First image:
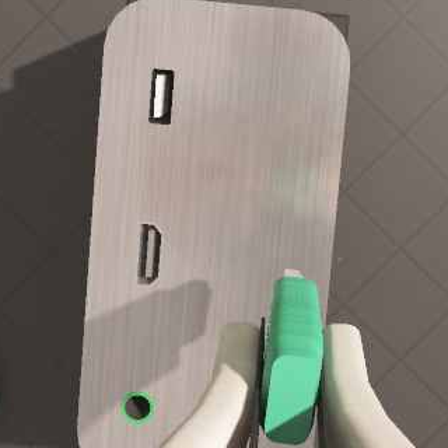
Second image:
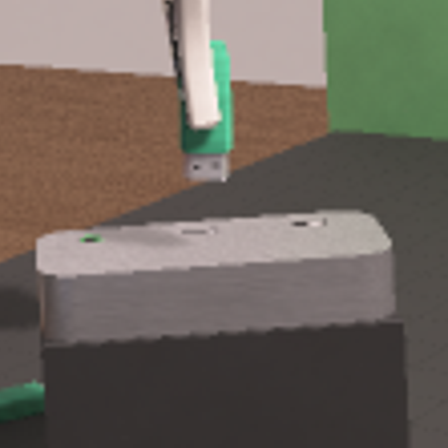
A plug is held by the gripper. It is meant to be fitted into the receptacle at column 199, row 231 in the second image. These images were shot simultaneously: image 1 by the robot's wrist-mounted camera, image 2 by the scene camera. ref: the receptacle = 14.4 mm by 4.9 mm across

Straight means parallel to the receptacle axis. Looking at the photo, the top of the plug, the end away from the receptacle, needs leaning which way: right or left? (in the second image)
left

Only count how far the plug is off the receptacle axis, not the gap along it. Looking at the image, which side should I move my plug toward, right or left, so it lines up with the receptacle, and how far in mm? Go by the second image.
Left, 3.1 mm

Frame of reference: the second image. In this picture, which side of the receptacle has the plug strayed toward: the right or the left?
It has strayed toward the right.

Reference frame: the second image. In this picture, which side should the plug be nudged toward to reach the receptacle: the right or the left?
It should be nudged toward the left.

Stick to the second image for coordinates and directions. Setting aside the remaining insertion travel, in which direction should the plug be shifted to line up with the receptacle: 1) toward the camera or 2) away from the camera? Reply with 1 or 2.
2

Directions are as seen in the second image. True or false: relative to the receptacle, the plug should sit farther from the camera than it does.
True
